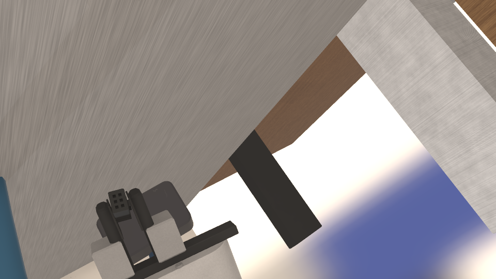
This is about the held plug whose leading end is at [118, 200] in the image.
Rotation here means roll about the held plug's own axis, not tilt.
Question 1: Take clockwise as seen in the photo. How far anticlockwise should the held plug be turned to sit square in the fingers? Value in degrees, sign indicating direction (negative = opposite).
8

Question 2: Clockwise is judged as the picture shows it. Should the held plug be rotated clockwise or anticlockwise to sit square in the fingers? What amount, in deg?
8° anticlockwise

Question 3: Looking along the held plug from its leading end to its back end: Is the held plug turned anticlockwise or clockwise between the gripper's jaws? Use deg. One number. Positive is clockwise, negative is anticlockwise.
8

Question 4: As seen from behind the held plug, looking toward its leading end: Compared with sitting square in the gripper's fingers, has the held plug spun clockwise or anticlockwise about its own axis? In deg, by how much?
8° anticlockwise
